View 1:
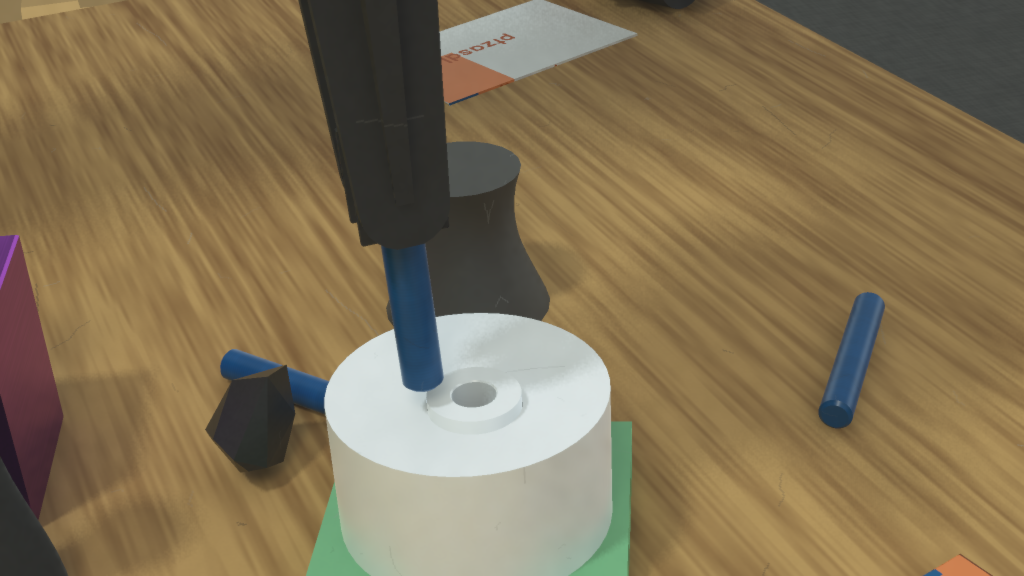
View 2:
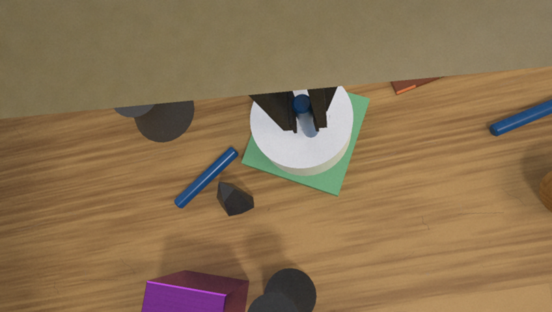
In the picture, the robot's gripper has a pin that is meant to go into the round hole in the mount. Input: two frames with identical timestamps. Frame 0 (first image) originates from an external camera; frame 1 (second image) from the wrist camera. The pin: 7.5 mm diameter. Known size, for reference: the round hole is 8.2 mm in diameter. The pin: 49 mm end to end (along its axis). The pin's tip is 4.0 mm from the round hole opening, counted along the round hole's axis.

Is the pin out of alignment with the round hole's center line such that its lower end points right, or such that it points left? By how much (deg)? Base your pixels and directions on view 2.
Right, 1°
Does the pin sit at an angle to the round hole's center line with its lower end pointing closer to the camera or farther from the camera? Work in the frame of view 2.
Farther
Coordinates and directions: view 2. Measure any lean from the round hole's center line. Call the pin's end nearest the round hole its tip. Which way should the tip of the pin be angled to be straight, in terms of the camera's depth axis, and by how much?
Toward the camera, 2°
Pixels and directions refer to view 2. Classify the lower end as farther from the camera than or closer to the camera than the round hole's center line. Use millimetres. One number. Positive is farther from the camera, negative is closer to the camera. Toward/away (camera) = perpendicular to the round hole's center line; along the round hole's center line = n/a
-8.6
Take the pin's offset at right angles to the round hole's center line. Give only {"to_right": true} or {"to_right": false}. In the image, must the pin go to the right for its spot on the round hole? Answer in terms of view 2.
{"to_right": true}
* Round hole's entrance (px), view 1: [473, 393]
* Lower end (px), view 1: [423, 382]
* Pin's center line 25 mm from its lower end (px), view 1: [405, 262]
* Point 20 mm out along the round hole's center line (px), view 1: [466, 298]
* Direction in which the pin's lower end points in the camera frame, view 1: [0.09, 0.86, 0.51]
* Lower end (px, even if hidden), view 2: [311, 130]
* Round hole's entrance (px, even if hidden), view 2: [312, 115]
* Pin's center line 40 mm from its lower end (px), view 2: [303, 109]
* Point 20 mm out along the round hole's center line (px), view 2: [309, 102]
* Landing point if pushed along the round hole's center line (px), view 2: [311, 132]
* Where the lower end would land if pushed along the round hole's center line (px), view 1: [425, 401]
